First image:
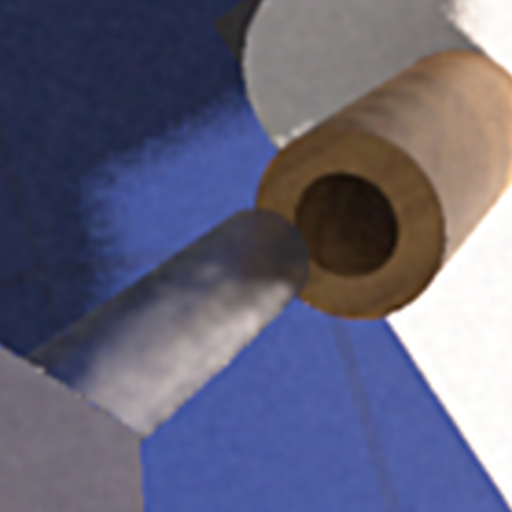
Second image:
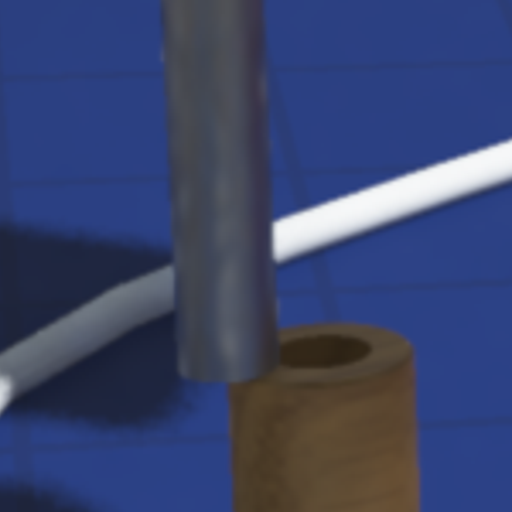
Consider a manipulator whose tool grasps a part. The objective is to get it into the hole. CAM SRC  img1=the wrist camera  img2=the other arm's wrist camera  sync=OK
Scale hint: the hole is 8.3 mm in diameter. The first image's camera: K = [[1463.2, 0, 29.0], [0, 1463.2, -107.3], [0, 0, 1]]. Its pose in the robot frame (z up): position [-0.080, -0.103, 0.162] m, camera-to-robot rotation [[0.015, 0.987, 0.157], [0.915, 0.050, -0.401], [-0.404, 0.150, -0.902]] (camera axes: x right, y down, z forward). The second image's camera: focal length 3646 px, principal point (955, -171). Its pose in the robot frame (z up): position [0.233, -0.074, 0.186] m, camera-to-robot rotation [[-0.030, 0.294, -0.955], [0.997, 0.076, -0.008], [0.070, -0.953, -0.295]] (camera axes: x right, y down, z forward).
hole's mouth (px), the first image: (345, 224)
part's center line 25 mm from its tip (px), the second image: (215, 65)
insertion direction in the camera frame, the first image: [0.47, -0.05, 0.88]
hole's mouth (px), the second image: (320, 351)
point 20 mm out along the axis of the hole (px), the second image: (311, 115)

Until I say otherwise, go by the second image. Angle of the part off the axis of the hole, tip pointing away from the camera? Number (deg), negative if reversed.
0
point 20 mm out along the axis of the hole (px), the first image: (259, 301)

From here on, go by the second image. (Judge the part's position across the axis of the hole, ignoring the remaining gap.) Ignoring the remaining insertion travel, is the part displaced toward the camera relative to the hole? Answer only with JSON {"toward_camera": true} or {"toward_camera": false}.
{"toward_camera": true}

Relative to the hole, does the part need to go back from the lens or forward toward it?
Back from the lens, 2.2 mm.
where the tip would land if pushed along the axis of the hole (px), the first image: (261, 257)
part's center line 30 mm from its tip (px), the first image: (98, 389)
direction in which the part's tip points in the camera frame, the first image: [0.47, -0.05, 0.88]
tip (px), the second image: (229, 365)
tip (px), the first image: (260, 257)
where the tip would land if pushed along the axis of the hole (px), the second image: (229, 367)
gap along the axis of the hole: 0.2 mm
